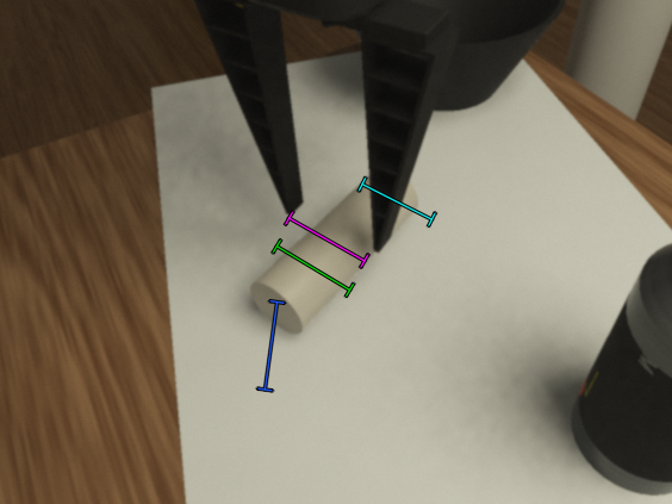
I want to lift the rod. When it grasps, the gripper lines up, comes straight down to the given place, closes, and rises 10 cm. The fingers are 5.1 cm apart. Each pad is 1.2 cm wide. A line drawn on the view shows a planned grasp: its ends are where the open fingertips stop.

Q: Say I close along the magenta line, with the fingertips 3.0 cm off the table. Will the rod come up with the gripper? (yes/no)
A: no
